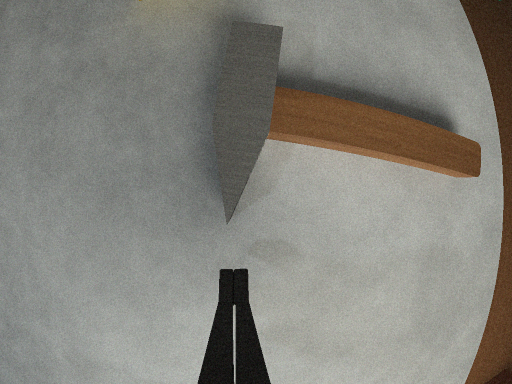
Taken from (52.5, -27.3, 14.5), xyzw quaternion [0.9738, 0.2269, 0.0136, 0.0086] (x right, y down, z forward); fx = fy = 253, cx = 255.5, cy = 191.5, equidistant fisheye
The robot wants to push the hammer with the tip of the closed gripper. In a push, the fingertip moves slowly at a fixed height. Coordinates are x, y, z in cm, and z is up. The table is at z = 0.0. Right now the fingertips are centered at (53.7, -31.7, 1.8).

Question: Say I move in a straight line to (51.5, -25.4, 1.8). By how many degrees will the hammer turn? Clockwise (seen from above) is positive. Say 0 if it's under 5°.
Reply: 6

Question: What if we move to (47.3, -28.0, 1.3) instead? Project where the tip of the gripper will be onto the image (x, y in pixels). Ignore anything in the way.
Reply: (159, 156)
